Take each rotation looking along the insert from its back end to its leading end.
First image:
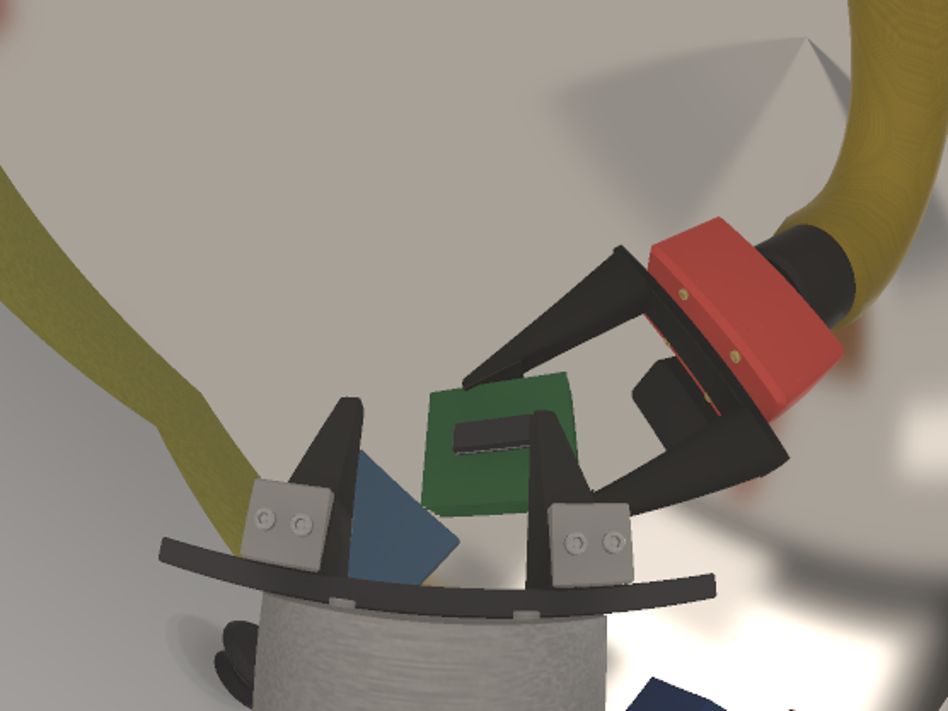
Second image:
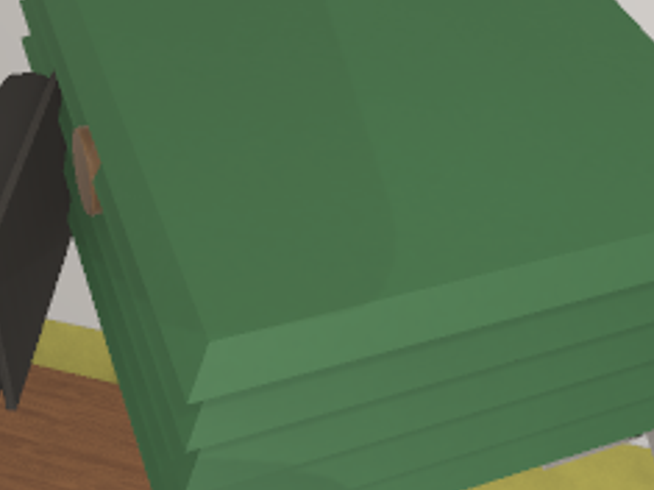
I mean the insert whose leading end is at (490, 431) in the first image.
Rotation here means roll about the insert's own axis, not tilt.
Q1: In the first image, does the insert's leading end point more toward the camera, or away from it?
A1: Toward

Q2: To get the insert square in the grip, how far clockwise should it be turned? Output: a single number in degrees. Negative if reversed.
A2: 23.2

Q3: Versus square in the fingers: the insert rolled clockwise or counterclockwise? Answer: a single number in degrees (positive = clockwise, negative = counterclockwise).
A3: -23.2
